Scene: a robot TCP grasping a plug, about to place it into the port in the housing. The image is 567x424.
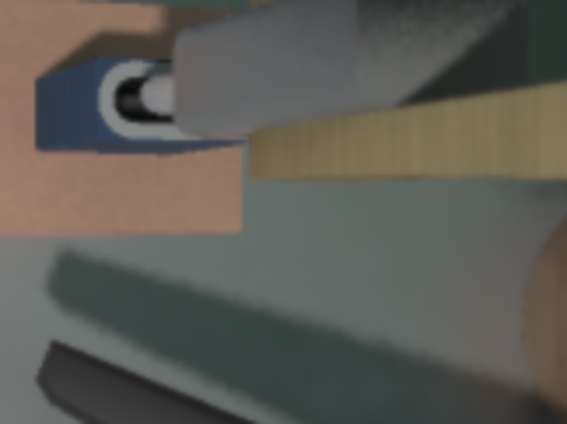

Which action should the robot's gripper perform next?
It's lined up and straight, so push it straight in.
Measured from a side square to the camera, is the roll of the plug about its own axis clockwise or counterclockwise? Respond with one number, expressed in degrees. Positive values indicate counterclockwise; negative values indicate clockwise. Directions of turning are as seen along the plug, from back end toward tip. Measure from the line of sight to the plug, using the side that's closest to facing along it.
-13
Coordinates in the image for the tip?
[196, 96]
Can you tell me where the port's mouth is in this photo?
[172, 101]
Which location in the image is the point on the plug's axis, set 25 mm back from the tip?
[401, 51]
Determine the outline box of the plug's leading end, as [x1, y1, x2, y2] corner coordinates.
[140, 76, 251, 116]
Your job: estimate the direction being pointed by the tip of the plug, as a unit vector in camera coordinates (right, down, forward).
[-0.29, 0.00, 0.96]
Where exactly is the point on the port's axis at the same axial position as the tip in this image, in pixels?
[196, 96]
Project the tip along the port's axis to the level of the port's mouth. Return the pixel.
[172, 101]
